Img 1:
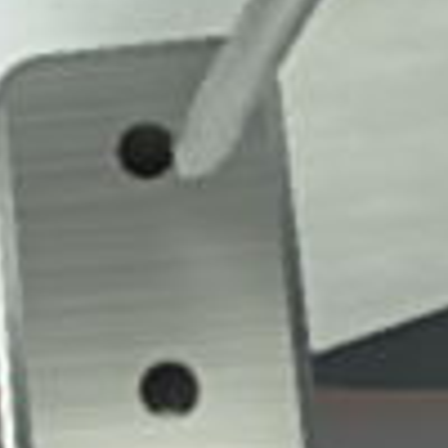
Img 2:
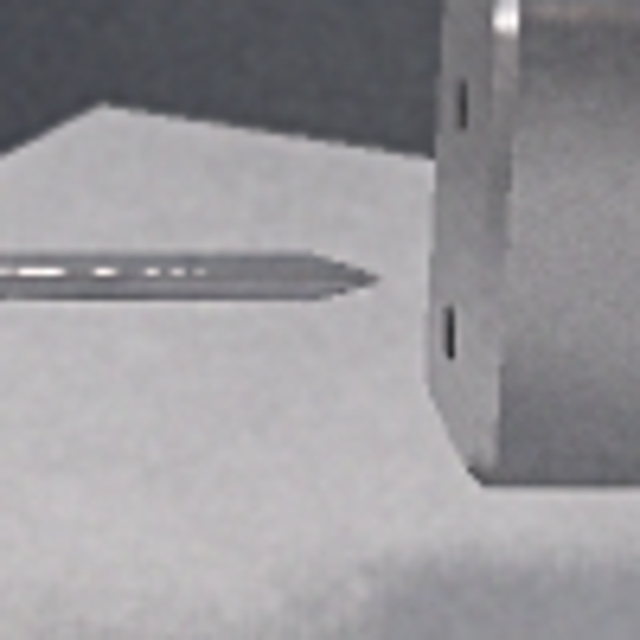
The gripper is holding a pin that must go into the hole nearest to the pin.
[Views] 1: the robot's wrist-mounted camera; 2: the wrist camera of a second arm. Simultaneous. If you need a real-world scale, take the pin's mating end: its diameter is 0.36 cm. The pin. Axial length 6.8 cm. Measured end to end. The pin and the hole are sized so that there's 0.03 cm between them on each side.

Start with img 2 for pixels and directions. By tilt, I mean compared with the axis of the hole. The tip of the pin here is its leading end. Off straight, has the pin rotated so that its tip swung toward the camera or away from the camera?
Toward the camera
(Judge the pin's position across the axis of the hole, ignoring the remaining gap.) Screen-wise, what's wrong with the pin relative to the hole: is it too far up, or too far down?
It's too far up on the screen.
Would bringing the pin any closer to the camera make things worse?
No
